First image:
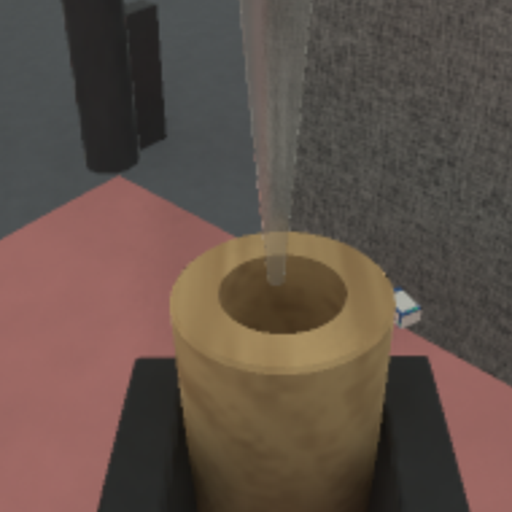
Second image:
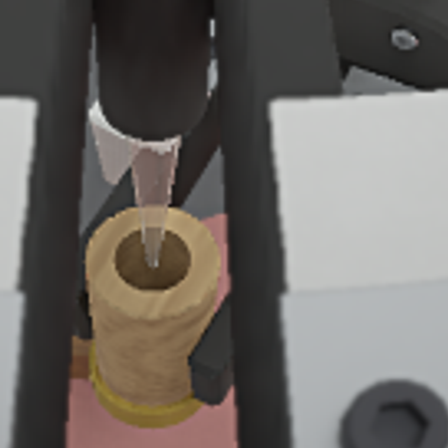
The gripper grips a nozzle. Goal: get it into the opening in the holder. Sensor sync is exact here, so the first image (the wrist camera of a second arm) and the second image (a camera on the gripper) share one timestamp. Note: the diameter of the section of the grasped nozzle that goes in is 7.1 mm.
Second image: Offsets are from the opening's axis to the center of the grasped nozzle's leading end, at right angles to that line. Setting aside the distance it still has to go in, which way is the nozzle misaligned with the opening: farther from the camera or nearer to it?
Nearer
